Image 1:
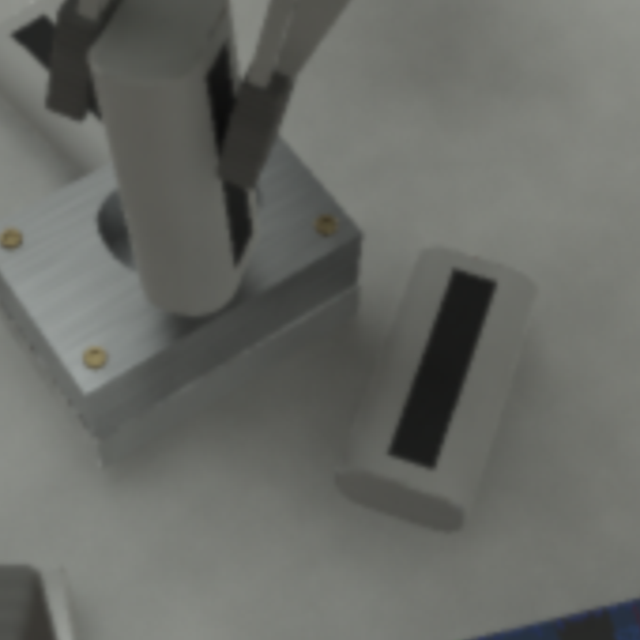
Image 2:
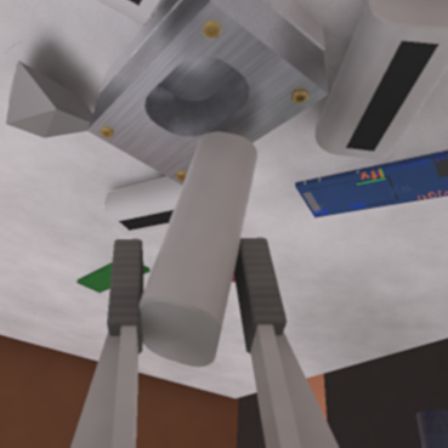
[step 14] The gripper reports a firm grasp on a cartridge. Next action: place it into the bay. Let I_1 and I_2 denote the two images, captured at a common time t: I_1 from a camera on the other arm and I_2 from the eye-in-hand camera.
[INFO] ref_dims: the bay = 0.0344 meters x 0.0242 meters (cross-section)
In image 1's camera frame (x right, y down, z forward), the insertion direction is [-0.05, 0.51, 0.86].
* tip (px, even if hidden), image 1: (202, 260)
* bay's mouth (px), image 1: (179, 210)
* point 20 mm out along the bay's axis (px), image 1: (174, 152)
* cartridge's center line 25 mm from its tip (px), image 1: (185, 167)
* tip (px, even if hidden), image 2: (225, 166)
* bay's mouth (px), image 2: (194, 100)
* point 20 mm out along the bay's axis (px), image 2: (186, 149)
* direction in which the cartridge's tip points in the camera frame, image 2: [0.30, -0.65, 0.70]
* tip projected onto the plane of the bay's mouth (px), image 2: (227, 140)
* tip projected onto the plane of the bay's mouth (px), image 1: (204, 290)
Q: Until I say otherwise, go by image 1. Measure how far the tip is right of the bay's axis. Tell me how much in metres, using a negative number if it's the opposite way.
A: 0.0036
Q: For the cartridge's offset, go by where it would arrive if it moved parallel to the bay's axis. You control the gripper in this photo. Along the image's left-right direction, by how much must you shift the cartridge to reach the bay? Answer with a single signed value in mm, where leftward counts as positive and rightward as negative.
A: +3.6 mm
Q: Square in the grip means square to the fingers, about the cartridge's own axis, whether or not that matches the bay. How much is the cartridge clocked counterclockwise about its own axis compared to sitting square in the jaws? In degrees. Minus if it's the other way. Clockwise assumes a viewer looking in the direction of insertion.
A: -1
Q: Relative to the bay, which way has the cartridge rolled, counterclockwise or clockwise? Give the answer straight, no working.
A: counterclockwise
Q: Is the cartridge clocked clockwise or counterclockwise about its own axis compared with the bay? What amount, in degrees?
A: 37 deg counterclockwise
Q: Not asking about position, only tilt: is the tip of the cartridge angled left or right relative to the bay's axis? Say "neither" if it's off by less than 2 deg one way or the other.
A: right
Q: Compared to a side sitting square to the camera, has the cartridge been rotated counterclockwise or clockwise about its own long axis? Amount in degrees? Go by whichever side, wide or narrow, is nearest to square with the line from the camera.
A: 28 deg clockwise
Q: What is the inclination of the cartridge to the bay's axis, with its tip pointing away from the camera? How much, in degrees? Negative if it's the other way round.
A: -10
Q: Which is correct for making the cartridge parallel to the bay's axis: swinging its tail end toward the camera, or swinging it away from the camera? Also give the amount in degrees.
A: 10 deg toward
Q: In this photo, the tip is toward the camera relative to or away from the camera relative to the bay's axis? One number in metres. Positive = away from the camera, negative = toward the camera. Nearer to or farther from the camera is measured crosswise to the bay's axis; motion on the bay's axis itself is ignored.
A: -0.0198
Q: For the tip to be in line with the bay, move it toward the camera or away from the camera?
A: away
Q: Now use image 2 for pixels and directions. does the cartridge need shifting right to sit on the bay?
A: no
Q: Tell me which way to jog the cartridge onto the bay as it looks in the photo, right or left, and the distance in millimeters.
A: Left, 11.7 millimeters
